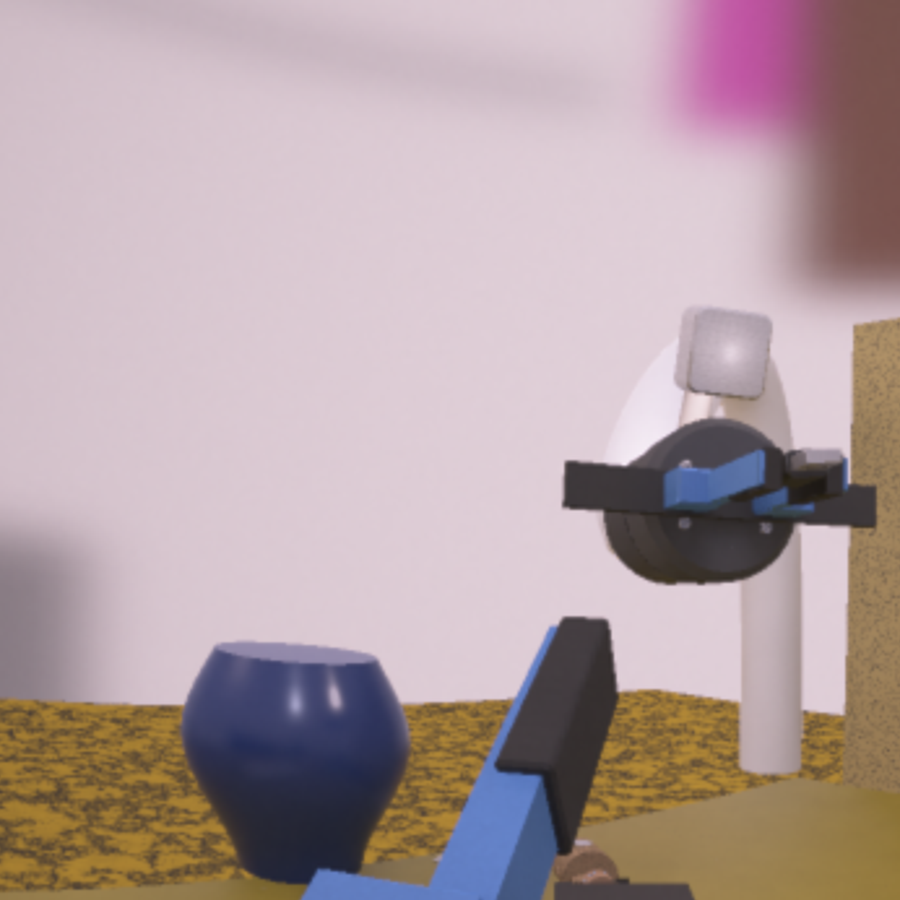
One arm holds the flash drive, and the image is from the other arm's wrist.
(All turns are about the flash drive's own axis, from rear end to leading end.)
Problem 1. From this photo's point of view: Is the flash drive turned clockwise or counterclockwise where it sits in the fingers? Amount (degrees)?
counterclockwise, 6.8°
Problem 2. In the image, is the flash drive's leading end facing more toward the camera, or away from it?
toward
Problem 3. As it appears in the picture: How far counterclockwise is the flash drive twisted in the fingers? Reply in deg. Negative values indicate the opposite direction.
6.8
